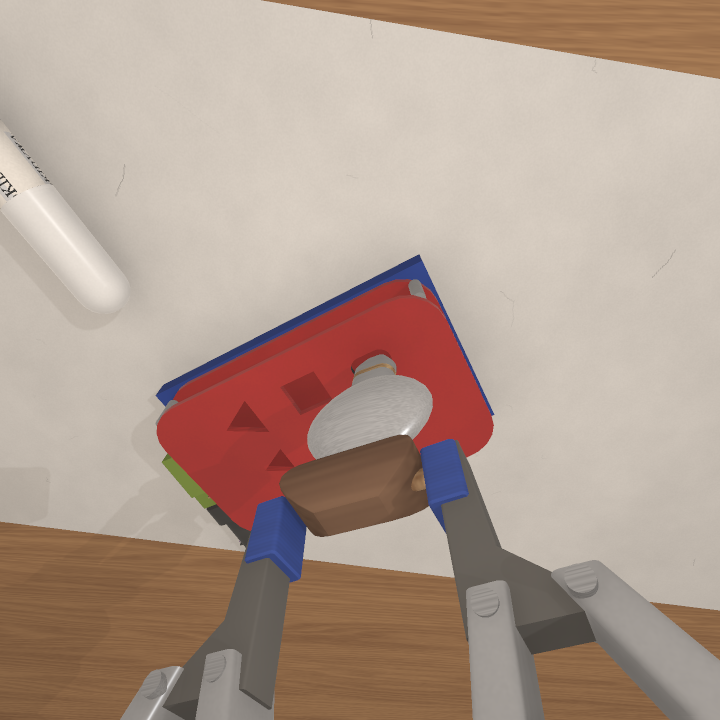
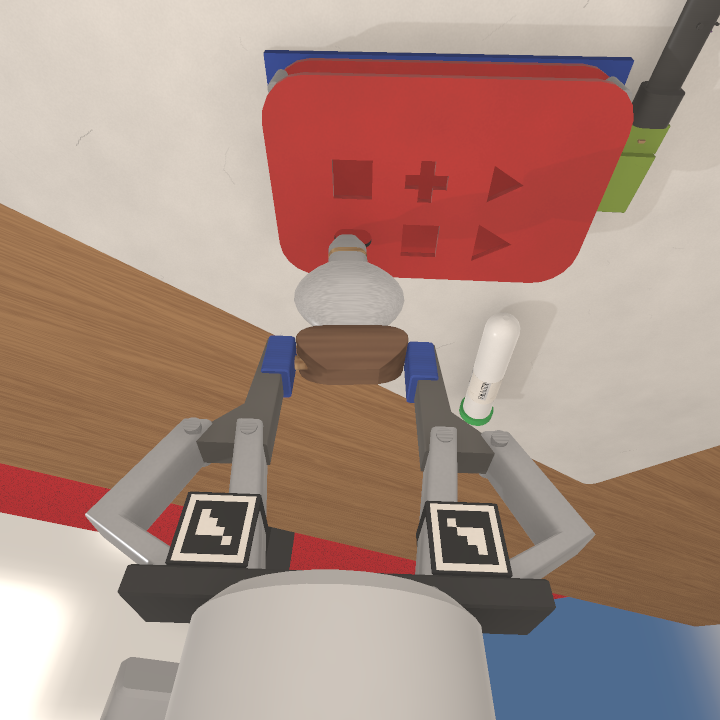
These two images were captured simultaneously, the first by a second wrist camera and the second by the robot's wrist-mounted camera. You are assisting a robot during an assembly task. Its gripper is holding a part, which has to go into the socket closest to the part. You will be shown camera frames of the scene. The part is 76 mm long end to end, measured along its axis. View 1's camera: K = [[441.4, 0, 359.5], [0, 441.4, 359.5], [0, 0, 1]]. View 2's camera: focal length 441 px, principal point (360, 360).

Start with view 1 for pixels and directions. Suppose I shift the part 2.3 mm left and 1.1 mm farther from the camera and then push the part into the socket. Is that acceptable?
Not yet. Swing the part's rear end 7° right, pivoting on its tip. Turn it 2° counterclockwise, as seen from its rear end. Then make that move, and push it straight in.
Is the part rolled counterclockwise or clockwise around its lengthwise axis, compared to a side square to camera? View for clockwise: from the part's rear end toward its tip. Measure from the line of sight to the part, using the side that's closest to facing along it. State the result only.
counterclockwise
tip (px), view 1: (376, 361)
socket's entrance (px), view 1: (371, 364)
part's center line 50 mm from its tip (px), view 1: (363, 445)
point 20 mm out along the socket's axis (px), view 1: (373, 392)
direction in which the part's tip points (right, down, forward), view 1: [0.11, -0.48, 0.87]
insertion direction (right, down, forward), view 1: [-0.01, -0.48, 0.87]
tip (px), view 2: (347, 239)
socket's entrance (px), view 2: (352, 238)
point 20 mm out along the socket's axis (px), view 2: (349, 265)
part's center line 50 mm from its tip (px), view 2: (350, 321)
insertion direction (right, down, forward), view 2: [0.06, -0.73, 0.68]
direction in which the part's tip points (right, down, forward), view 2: [-0.04, -0.77, 0.63]
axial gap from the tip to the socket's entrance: 0.6 mm
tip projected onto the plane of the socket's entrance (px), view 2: (347, 238)
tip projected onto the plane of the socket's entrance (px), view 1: (376, 361)
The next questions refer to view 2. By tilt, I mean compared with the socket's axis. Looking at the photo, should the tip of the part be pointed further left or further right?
It should be pointed further right.
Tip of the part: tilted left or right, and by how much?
Left by 6°
